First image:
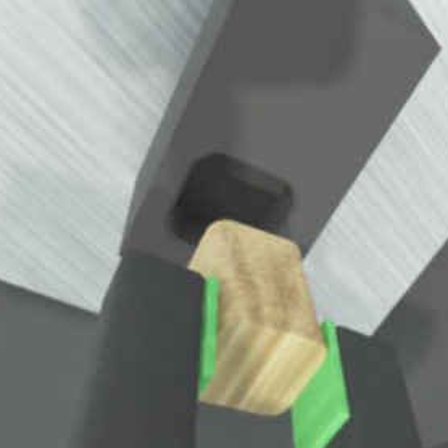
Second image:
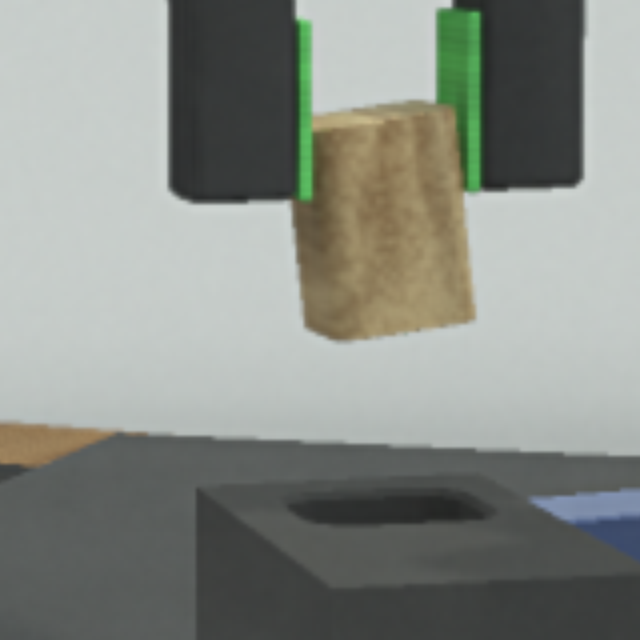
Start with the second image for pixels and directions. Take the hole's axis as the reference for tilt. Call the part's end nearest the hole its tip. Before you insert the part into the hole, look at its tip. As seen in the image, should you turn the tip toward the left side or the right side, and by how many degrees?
The left side, 6.0 degrees

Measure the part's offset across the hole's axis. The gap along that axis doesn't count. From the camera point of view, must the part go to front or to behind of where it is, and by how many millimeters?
To behind, 3 mm

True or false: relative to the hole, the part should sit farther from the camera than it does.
True

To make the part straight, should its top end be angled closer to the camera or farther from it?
It should be angled farther from the camera.

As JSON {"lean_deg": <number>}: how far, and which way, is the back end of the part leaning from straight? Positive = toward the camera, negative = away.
{"lean_deg": 1.6}
